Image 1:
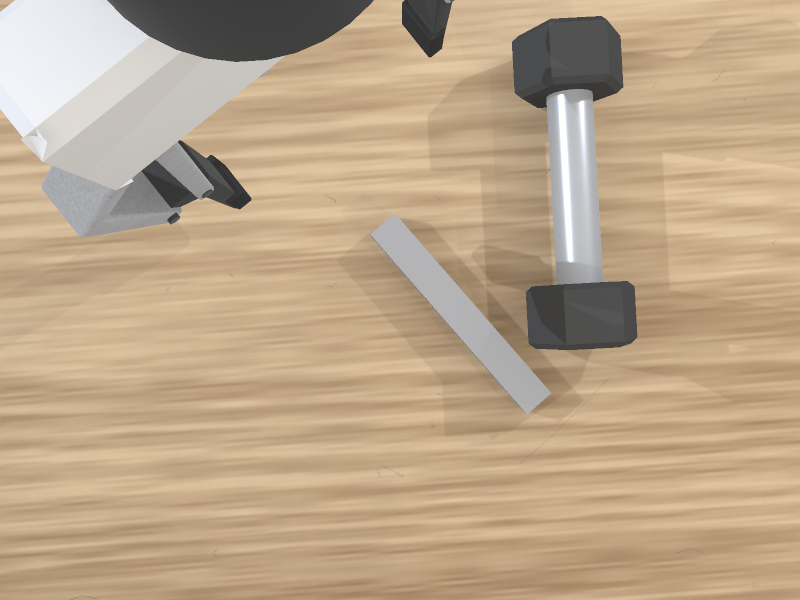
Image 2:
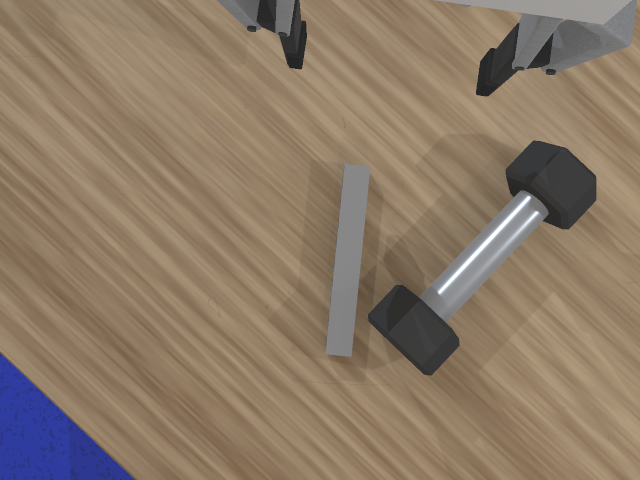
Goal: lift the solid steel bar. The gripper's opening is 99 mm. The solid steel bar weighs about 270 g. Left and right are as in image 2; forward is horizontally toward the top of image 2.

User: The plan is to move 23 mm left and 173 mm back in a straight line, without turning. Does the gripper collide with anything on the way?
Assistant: No.
